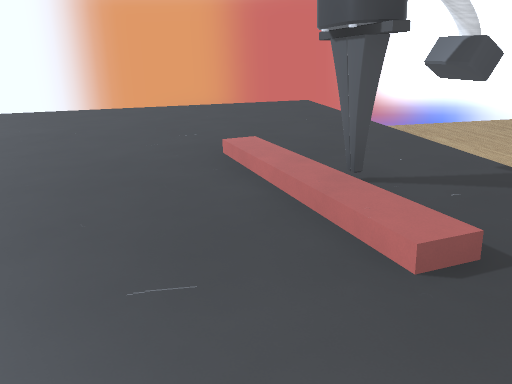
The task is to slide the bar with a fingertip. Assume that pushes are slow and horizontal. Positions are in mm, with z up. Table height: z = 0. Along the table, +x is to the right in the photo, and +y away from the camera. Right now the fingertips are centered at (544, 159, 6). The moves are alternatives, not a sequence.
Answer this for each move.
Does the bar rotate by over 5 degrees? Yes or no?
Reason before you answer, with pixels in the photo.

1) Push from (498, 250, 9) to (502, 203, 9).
Center of mass: (300, 175)
Path: (281, 146) to (289, 157)
Looking along the push, its line passes 1 mm left of the center of mass.
That leaves almost no lever to turn it.
Answer: No

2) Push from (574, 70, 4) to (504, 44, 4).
Center of mass: (300, 175)
Path: (450, 215) to (318, 239)
Looking along the push, its line passes 99 mm left of the center of mass.
Pushing on the left turns it clockwise.
Answer: Yes

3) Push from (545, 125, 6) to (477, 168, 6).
Center of mass: (300, 175)
Path: (367, 183) to (257, 171)
The line of the push goes through the center of mass.
That leaves almost no lever to turn it.
Answer: No
